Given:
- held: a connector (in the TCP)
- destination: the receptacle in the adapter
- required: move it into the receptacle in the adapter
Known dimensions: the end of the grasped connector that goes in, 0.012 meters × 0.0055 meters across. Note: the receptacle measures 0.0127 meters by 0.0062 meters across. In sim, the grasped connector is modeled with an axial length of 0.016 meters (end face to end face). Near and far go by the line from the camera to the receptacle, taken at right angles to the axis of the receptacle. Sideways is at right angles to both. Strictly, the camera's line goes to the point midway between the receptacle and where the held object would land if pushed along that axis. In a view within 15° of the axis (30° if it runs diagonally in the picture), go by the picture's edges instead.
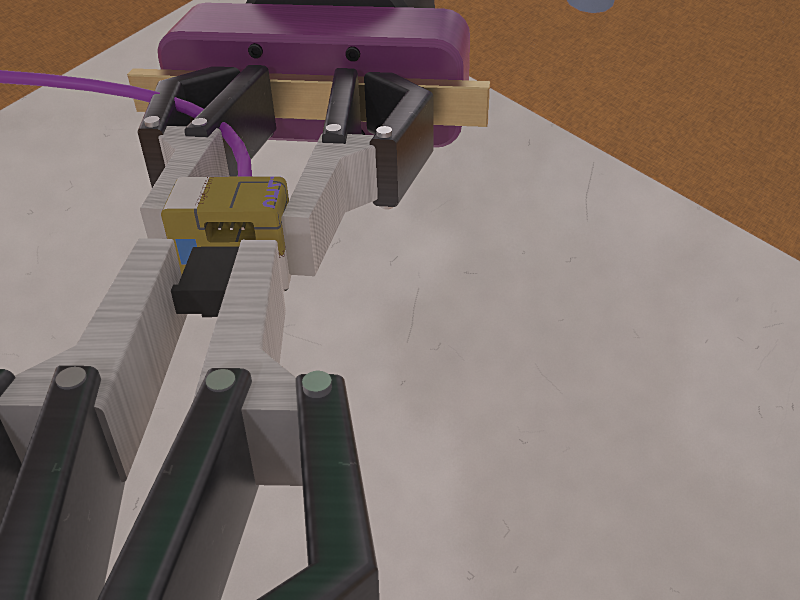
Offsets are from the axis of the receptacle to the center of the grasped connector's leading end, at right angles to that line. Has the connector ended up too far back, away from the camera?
No
